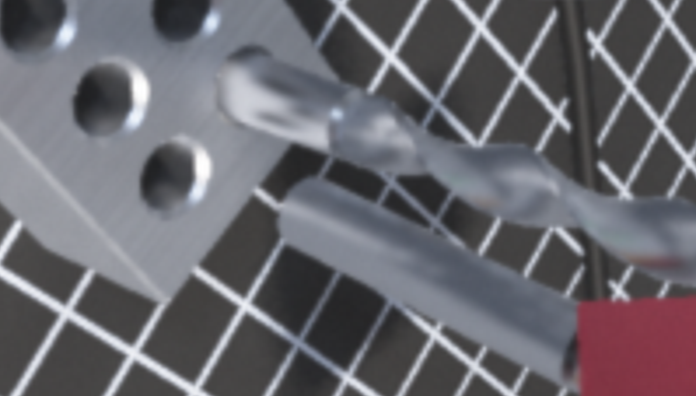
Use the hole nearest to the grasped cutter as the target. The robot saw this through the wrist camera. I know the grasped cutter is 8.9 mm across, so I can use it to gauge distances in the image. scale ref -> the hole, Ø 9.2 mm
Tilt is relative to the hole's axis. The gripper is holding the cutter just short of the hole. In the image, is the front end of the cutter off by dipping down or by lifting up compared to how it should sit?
up
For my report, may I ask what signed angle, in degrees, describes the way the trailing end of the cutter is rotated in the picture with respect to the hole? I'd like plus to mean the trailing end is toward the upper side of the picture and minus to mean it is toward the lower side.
-3°
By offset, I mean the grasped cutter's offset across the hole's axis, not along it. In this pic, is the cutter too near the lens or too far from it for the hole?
Too far
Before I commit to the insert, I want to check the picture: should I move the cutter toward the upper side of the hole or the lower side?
Move it toward the lower side in the picture.
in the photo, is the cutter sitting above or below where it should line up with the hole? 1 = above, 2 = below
1
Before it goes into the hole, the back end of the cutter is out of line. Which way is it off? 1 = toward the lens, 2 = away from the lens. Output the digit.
2
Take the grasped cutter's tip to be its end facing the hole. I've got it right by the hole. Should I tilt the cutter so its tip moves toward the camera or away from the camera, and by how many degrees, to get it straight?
Tip away from the camera, 2°
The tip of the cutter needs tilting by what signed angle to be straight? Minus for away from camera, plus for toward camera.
-2°
